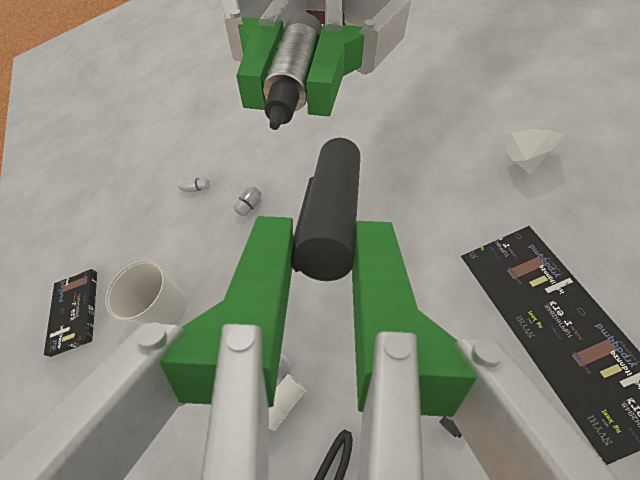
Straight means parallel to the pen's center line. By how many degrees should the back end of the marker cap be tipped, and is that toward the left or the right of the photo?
2.0°, toward the right.
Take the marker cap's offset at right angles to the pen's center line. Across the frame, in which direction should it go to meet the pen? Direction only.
left
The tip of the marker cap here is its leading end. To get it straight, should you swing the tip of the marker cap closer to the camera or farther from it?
closer
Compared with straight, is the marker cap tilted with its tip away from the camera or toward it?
It's tilted with its tip away from the camera.
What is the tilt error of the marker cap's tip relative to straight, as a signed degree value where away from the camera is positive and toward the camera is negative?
+17.0°
